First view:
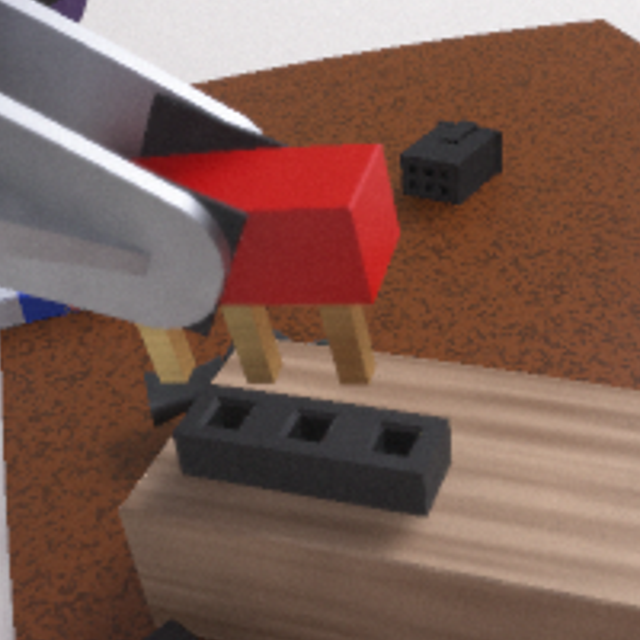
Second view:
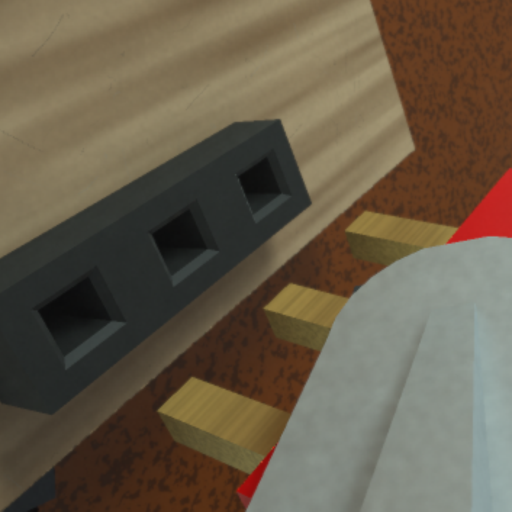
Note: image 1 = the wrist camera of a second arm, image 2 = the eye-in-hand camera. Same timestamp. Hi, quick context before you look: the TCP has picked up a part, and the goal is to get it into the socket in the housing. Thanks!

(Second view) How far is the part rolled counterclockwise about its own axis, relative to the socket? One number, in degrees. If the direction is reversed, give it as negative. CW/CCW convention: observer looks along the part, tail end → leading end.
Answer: +4.6
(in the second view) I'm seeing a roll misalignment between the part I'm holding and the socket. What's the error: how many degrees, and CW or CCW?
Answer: 4.6° CCW
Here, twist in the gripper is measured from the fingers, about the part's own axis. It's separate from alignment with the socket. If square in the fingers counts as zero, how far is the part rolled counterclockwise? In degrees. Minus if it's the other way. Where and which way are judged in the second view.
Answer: 0.0
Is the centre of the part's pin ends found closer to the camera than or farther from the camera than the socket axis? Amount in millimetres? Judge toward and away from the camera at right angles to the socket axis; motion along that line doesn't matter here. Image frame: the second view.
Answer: Farther, 2 mm
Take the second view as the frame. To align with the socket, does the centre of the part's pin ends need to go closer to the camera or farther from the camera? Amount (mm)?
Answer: Closer, 2 mm
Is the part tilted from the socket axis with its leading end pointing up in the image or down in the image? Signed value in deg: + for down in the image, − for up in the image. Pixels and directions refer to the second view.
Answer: -7.8
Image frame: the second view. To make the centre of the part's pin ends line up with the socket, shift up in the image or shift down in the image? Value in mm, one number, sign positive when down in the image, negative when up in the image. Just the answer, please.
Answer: -6
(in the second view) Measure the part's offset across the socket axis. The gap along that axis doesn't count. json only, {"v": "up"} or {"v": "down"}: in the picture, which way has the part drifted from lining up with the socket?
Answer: {"v": "down"}
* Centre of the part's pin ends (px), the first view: (265, 373)
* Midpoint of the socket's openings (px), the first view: (308, 425)
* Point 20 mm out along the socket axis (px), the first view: (290, 297)
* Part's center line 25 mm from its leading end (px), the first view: (209, 205)
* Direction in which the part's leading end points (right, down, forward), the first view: [0.19, 0.64, 0.74]
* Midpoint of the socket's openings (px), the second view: (185, 242)
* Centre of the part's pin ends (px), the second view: (282, 310)
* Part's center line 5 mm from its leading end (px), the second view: (323, 321)
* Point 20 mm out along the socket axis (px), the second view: (340, 248)
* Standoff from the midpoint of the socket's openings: 12 mm
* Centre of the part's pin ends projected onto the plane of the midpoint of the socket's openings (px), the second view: (193, 301)
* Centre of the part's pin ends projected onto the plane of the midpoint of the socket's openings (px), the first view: (278, 450)
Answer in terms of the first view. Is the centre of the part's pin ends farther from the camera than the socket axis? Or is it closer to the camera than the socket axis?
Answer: Closer
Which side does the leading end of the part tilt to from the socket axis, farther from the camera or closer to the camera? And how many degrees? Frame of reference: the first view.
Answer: Farther, 4.2°
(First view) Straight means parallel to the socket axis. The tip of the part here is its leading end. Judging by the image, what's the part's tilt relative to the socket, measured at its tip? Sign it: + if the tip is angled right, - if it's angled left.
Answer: 6.7°
